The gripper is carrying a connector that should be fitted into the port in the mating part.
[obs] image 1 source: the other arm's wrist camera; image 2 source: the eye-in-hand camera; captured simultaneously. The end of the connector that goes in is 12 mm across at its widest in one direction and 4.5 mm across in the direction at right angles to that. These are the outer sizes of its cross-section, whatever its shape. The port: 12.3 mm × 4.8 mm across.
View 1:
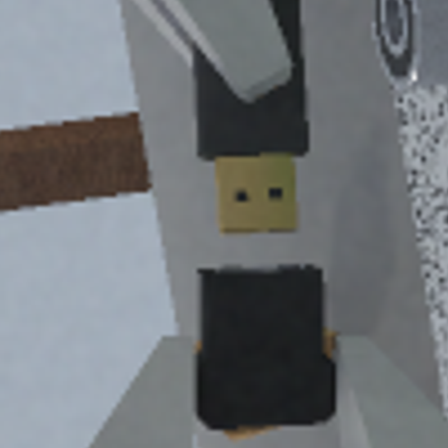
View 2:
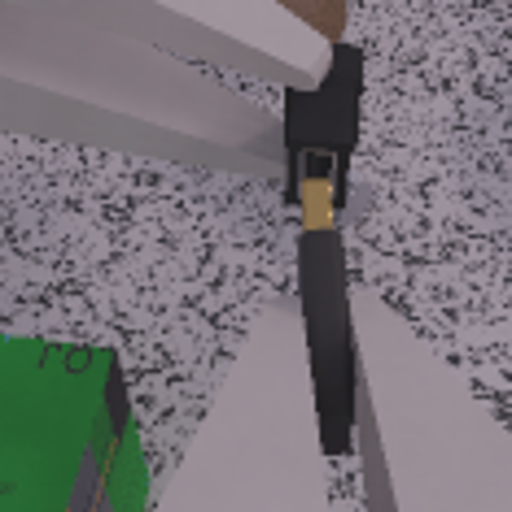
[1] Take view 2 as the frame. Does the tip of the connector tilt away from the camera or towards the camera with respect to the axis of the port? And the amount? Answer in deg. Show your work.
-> If it were straight, the connector would be seen about 52° from end-on
It's seen about 52° from end-on
Its tail end leans 52 - 52 = 0°
So: 0°
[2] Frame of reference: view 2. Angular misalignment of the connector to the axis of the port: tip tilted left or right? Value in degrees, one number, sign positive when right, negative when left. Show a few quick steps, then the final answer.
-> Tip at (314, 201)
30 mm back along its center line: (326, 352)
If it were straight, that would be at (301, 353)
The difference has a component of 24.4 px right
At about 6.5 px/mm, that's 24.4 / 6.5 = 3.8 mm
Its tail end leans asin(3.8 / 30) = 7° that way, so its tip points left
So: -7
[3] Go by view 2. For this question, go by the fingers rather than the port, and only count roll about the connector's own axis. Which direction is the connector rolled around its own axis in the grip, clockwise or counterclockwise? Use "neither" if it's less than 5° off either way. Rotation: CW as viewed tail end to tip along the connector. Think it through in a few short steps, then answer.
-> Across its tip, its midline runs from (301, 201) to (328, 200)
Square in the fingers, that would run from (301, 201) to (328, 200)
So it's rolled about 0°
So: neither
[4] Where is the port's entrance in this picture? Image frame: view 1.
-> (259, 269)
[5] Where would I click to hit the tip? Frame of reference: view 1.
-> (258, 232)
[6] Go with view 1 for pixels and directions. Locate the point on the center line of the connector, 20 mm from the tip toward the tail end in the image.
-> (251, 106)
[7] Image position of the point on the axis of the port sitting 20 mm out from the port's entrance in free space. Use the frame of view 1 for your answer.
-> (255, 140)
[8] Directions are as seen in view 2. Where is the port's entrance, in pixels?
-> (317, 175)
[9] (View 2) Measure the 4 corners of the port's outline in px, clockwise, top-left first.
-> (303, 152), (332, 153), (329, 198), (302, 196)
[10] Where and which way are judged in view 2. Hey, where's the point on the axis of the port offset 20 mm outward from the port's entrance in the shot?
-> (309, 270)
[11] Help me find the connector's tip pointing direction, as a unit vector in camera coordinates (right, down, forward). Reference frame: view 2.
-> [-0.01, -0.77, 0.64]
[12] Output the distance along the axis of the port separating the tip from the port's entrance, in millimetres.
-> 5.7 mm
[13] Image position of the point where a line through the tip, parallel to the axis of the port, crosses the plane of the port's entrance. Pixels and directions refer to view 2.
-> (316, 175)
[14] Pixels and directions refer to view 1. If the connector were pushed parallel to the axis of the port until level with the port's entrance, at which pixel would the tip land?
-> (259, 269)
